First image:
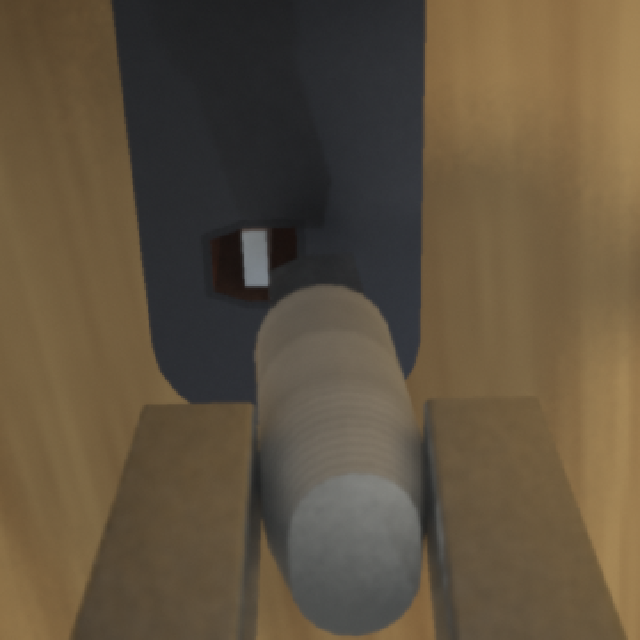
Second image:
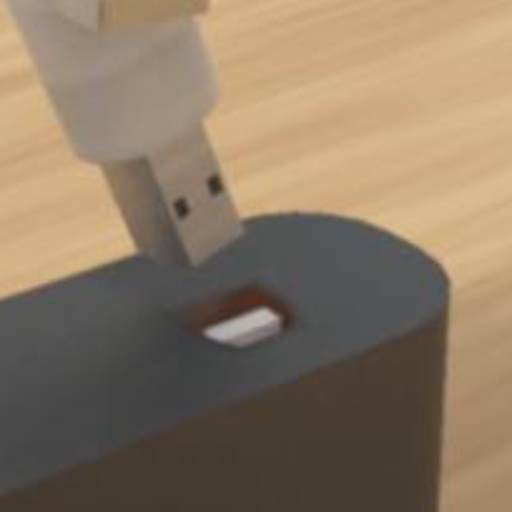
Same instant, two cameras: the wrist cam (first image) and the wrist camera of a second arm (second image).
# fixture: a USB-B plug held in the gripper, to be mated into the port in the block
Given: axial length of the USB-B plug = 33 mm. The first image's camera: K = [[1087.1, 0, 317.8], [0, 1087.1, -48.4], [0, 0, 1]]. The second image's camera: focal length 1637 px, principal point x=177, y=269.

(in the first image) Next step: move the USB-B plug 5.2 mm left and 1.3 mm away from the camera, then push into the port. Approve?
Not yet. Tilt the USB-B plug's back end 4° left and 18° away from the camera, pivoting on its tip. Then make that move, and push it straight in.
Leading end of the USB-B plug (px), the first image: x=311, y=298
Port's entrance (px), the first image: x=254, y=265
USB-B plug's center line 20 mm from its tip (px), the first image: x=333, y=424
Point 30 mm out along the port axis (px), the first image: x=231, y=570
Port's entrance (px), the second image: x=242, y=316
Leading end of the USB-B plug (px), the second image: x=196, y=239
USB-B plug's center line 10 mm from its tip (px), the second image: x=156, y=142
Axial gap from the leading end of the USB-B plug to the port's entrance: 5.5 mm
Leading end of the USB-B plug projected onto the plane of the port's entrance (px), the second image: x=197, y=295
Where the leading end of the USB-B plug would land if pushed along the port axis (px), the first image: x=312, y=256
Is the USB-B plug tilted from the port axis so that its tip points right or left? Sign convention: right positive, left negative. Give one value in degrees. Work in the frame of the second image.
17
